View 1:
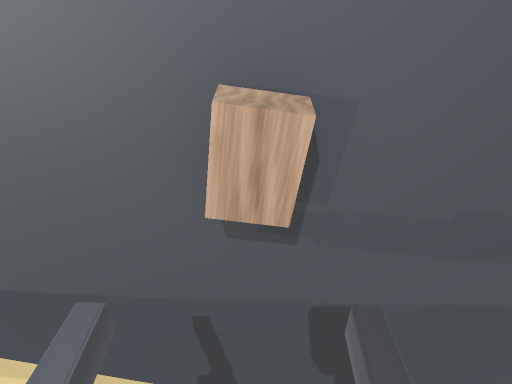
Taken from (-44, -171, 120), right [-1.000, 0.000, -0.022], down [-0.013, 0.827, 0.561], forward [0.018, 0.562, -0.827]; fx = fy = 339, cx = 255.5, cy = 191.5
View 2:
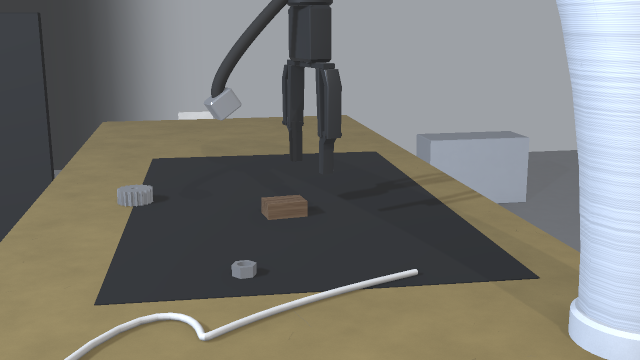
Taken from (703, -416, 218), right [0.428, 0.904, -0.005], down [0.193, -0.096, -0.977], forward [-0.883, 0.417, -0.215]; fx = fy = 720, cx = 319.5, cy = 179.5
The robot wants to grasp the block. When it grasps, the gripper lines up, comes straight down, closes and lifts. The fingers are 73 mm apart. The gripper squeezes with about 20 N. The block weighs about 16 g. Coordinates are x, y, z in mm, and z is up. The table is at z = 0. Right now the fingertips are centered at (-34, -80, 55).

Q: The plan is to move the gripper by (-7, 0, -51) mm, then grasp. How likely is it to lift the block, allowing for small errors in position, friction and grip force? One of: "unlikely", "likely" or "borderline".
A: unlikely
